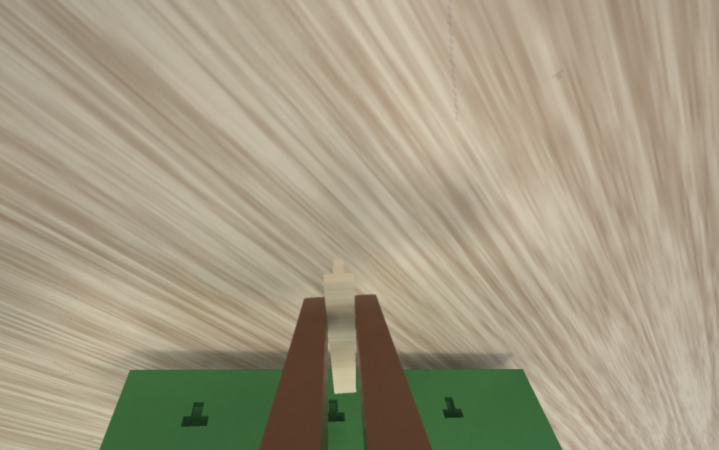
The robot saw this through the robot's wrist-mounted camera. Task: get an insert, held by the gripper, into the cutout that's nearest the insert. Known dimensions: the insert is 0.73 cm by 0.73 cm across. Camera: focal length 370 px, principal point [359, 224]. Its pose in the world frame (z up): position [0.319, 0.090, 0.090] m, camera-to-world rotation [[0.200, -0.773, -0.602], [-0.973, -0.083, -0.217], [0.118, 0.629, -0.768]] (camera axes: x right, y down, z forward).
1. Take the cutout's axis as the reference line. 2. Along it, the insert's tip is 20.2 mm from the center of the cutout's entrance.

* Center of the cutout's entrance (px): [333, 410]
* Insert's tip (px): [344, 382]
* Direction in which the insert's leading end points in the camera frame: [0.00, 0.75, 0.66]
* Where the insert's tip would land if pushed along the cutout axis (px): [335, 410]
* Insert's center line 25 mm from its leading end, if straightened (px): [359, 339]

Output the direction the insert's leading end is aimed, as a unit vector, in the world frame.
[-0.98, -0.21, -0.04]

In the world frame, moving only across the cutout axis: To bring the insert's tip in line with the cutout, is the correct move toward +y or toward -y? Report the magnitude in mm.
0.7 mm +y

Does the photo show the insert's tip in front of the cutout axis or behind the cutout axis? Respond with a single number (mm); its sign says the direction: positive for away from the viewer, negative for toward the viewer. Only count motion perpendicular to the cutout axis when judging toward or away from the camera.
0.3

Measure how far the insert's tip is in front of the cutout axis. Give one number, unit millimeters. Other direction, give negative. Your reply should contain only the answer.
-0.3

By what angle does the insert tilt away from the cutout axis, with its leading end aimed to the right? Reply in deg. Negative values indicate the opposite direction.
10.2

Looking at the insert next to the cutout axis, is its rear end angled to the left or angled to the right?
Left

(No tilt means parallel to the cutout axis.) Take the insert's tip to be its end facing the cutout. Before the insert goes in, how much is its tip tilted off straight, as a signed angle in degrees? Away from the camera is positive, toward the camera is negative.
+6.5°

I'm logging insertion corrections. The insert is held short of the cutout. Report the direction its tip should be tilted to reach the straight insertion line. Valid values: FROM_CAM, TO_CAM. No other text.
TO_CAM

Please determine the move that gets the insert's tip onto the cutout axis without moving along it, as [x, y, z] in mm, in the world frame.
[0.0, 0.7, 0.0]
